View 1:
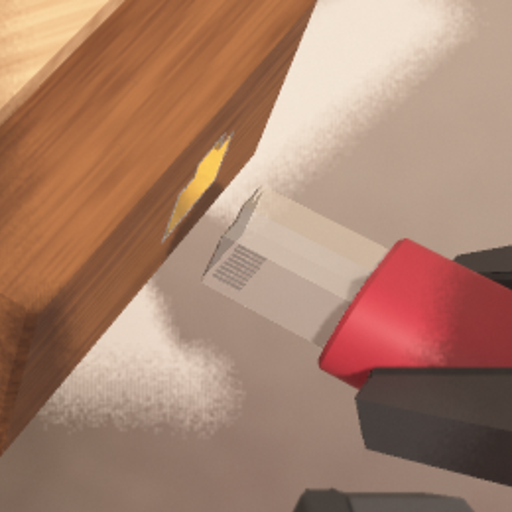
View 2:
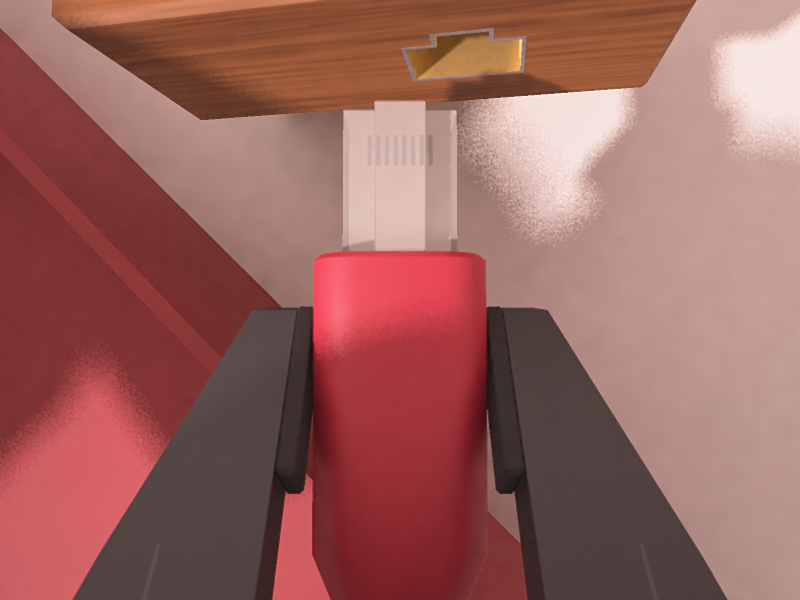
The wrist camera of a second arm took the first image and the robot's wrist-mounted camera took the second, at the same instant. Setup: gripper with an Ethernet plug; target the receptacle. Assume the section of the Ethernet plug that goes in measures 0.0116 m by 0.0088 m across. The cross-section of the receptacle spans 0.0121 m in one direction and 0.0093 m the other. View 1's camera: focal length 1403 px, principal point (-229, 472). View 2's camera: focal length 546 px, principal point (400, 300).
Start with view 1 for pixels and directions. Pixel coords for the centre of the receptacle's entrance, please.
(197, 186)
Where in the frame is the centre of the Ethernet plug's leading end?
(232, 234)
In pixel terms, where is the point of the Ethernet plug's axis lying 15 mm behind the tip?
(358, 300)
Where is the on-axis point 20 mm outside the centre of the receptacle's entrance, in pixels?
(357, 269)
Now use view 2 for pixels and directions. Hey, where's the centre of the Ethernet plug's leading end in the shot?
(400, 119)
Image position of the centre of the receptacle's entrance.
(465, 60)
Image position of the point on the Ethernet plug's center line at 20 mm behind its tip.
(400, 304)
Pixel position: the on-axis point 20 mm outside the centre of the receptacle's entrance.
(466, 238)
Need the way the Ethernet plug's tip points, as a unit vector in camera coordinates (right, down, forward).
[0.00, -1.00, 0.04]
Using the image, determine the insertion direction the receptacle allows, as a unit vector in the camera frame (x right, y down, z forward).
[0.00, -1.00, 0.04]
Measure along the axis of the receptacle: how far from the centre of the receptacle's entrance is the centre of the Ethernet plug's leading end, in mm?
7.3 mm
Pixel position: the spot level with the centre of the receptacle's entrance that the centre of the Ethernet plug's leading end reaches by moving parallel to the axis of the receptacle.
(400, 54)
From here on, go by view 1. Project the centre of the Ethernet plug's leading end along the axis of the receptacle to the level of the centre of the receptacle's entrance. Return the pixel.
(174, 204)
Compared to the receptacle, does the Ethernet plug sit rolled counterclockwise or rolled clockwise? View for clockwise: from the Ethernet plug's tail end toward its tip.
clockwise
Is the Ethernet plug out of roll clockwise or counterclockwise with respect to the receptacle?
clockwise
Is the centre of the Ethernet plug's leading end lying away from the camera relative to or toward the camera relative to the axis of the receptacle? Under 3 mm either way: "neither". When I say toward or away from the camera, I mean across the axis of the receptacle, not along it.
toward
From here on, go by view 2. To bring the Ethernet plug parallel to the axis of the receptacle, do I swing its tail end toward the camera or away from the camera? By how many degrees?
0 degrees
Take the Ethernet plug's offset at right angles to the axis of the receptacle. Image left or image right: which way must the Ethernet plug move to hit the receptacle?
Image right
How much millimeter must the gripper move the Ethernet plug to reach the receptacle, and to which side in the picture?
7.2 mm to the right
